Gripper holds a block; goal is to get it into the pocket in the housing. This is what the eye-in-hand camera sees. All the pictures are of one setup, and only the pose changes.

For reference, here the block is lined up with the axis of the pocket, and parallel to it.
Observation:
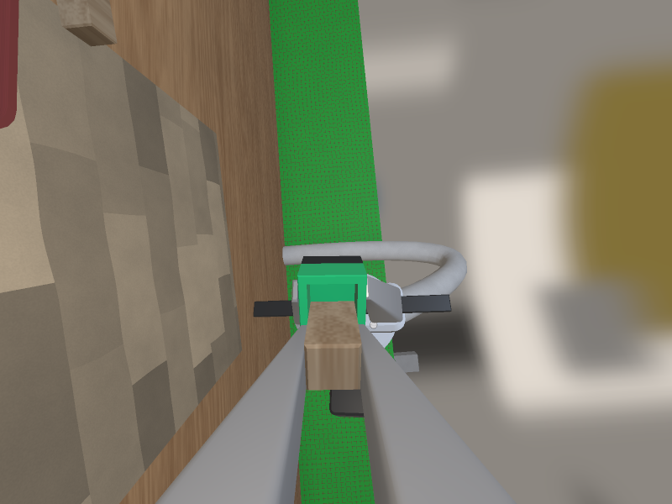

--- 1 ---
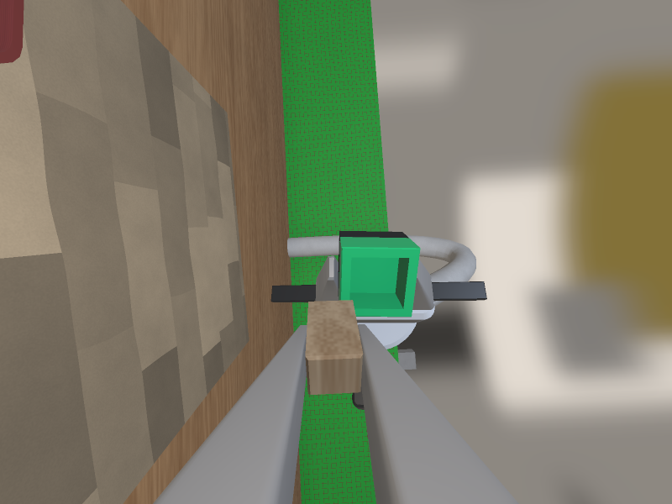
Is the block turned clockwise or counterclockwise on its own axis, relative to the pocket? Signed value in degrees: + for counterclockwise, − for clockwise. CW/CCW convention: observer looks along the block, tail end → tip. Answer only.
1
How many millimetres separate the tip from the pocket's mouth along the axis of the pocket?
1 mm

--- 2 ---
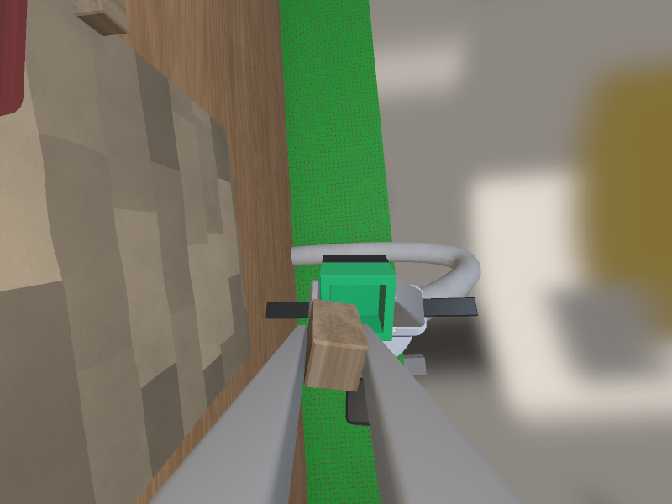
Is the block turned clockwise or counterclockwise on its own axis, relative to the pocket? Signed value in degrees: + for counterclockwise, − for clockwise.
-11
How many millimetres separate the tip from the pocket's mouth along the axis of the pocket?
1 mm

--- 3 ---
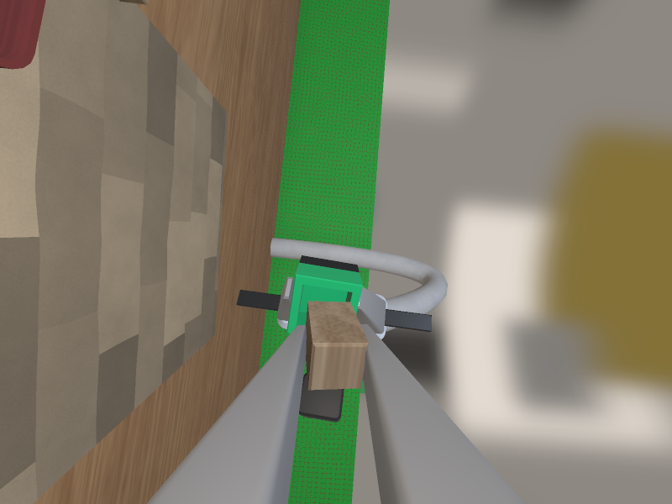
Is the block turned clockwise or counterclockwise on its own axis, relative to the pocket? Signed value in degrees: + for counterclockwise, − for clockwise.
4
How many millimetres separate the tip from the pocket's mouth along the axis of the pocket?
10 mm

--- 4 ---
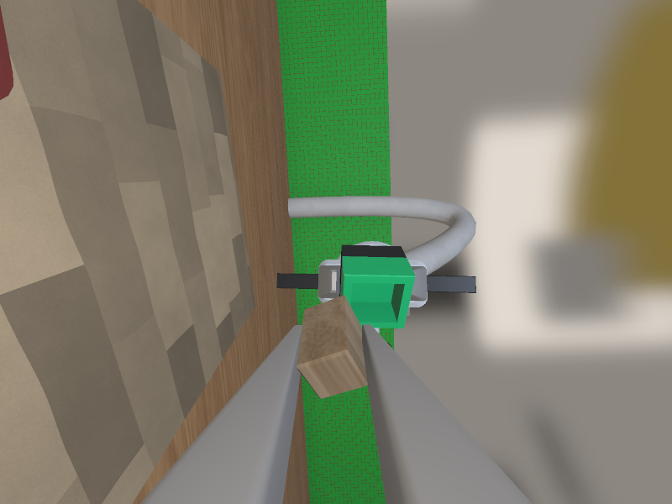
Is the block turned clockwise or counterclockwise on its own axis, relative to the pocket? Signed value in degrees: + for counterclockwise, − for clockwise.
26
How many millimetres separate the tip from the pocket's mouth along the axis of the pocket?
9 mm

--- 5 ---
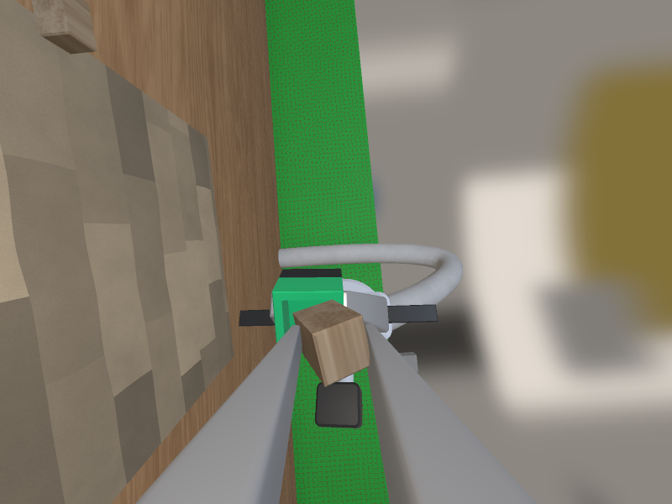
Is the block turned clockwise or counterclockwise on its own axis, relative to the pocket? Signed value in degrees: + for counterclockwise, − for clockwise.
10
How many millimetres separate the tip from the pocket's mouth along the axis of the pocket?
6 mm

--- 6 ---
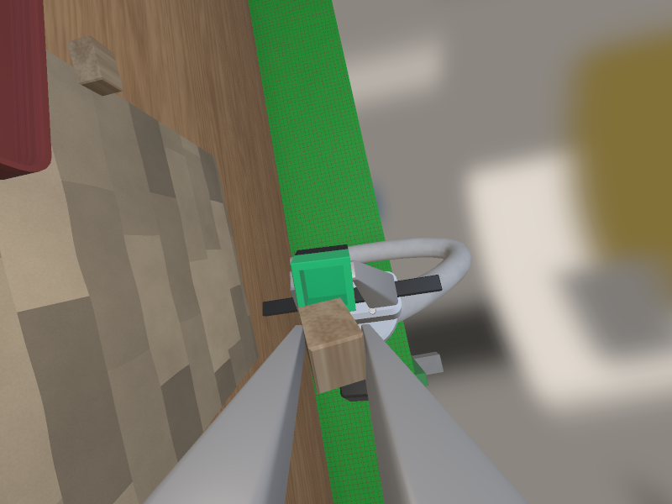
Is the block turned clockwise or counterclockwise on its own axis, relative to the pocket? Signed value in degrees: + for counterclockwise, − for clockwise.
1
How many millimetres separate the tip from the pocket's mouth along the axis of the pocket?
26 mm
